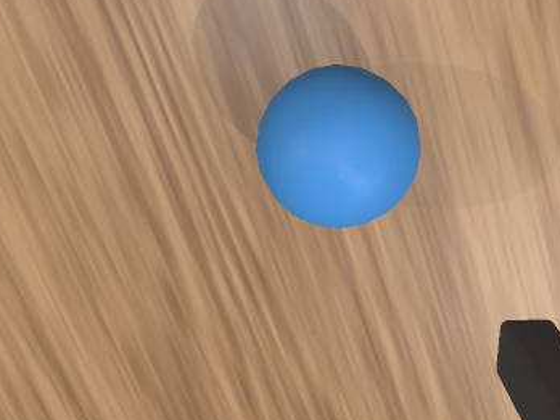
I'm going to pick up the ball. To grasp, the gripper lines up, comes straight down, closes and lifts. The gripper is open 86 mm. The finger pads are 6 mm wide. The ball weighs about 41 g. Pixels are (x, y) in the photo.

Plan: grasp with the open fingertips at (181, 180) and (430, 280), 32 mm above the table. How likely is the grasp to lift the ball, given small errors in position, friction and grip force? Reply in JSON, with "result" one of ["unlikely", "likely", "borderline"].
{"result": "unlikely"}
